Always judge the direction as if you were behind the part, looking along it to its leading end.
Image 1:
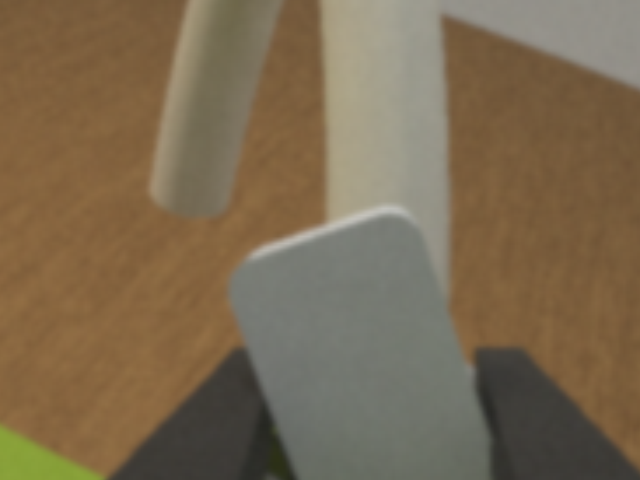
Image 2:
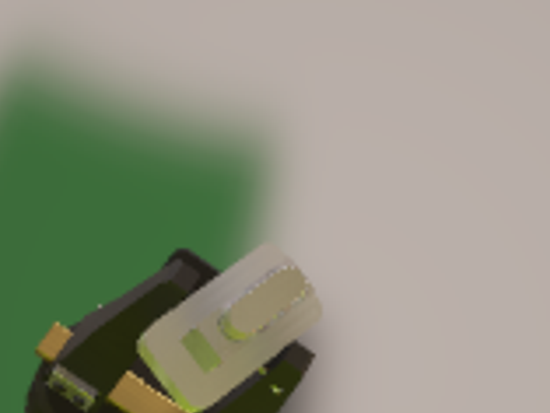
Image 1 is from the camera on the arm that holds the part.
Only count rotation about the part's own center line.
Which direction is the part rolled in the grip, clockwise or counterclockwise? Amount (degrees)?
Counterclockwise, 19°
